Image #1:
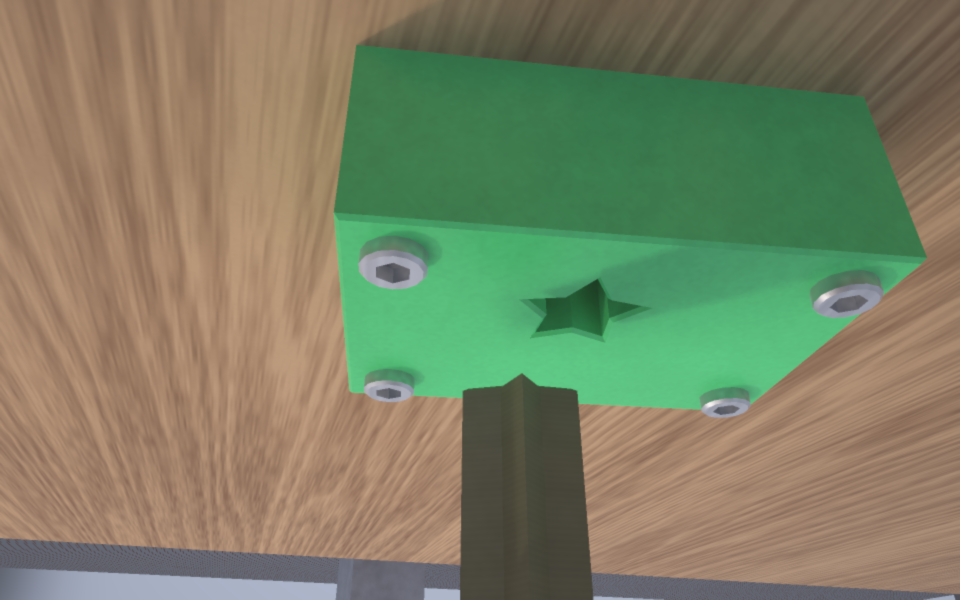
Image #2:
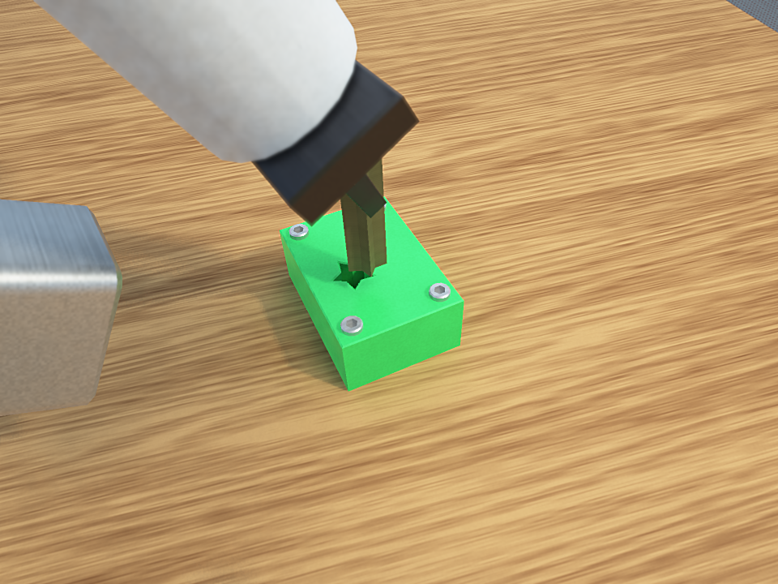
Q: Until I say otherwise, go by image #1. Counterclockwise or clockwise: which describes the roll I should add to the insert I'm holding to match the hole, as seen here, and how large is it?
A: Clockwise, 7°.
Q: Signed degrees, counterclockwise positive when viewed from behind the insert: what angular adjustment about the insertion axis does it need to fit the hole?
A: -7
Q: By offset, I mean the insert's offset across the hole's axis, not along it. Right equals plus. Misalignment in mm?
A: -7.1 mm
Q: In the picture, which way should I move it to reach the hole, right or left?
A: right
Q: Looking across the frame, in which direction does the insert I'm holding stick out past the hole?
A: To the left.
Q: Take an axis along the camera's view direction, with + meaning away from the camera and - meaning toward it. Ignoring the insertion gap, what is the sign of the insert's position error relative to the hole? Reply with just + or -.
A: +
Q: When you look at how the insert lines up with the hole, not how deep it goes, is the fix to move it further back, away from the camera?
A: No
